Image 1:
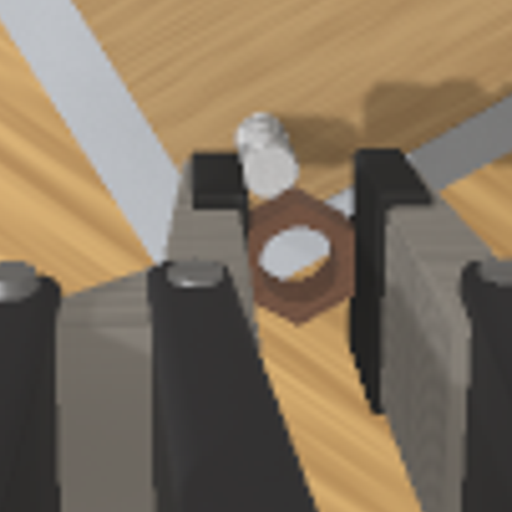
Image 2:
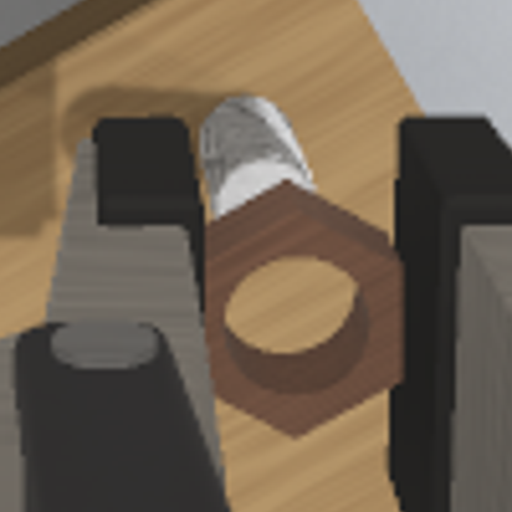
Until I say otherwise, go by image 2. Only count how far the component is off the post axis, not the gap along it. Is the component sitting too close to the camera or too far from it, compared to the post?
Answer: Too close
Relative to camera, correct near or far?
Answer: Far
